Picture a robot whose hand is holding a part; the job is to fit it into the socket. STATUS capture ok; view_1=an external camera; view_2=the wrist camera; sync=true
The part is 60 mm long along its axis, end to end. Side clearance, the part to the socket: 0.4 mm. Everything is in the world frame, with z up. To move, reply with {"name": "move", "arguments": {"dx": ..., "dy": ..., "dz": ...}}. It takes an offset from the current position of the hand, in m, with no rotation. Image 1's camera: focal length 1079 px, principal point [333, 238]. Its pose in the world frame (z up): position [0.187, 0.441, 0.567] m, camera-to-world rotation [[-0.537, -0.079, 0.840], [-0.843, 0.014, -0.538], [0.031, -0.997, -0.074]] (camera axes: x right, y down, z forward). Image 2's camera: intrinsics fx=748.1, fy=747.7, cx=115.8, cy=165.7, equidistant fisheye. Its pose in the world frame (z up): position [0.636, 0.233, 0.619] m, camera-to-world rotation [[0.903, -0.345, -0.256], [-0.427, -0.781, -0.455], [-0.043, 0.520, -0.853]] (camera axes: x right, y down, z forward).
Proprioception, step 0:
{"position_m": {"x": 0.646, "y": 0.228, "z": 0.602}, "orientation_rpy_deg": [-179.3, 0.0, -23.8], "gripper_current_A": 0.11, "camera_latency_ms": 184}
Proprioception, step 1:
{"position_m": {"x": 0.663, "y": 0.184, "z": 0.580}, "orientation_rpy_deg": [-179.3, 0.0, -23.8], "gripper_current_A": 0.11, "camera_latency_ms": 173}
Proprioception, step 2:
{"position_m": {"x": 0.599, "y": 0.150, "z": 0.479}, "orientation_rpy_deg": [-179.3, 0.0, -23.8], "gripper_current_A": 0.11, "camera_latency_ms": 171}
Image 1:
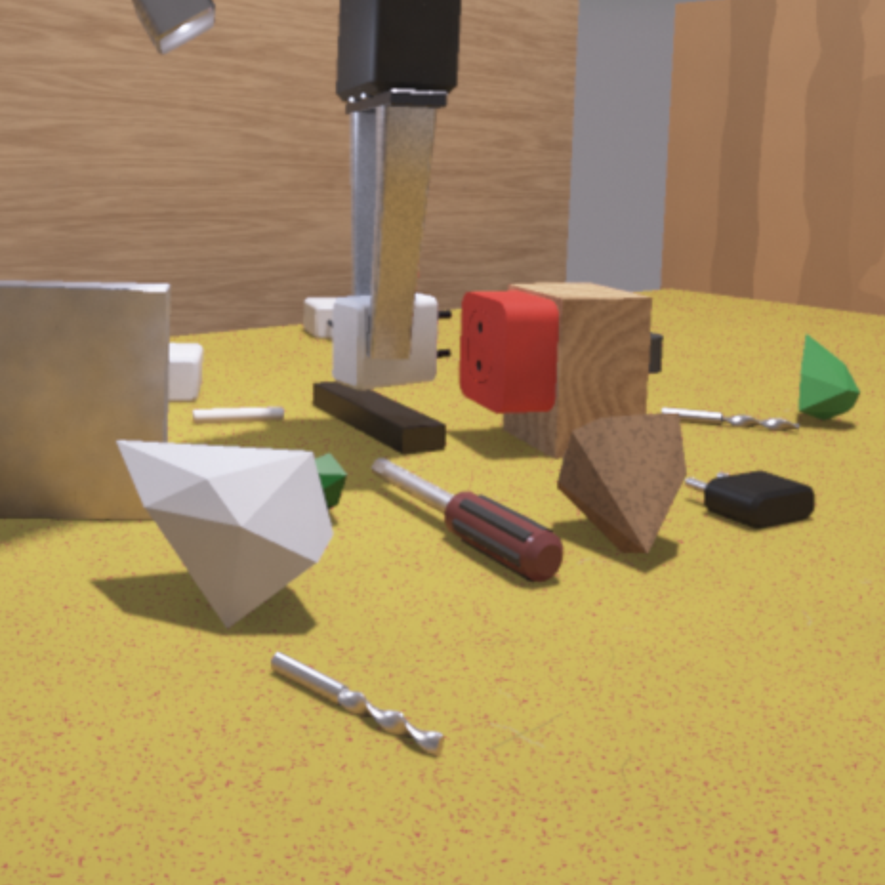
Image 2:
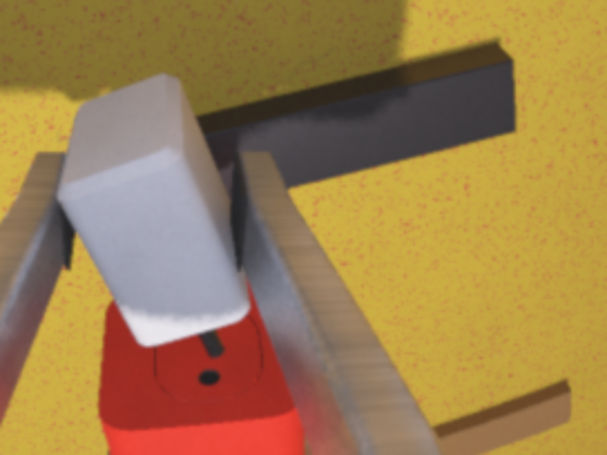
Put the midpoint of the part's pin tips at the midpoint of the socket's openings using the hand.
{"name": "move", "arguments": {"dx": -0.007, "dy": -0.014, "dz": -0.006}}
